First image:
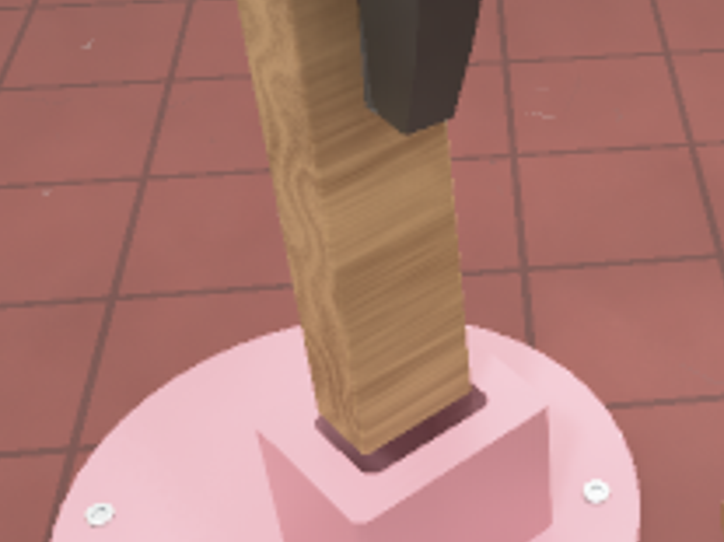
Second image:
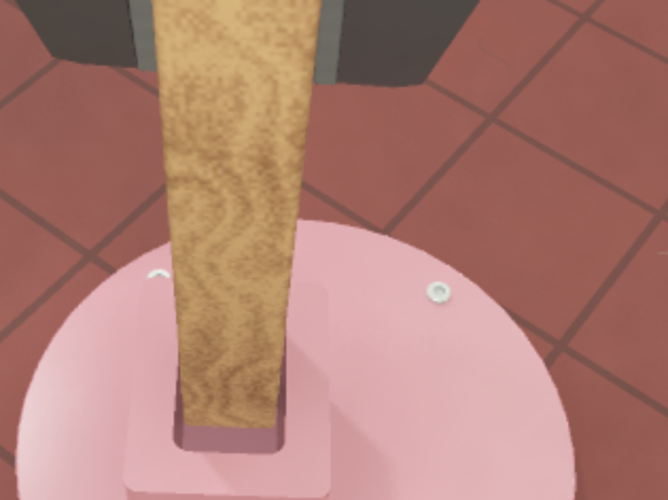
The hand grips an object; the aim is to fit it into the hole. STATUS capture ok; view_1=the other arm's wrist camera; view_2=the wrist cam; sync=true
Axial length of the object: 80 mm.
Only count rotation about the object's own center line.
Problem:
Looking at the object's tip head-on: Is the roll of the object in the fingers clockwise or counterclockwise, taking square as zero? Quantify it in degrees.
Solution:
Clockwise, 4°
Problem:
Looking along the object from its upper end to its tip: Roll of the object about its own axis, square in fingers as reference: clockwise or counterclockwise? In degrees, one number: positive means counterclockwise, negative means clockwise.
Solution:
4
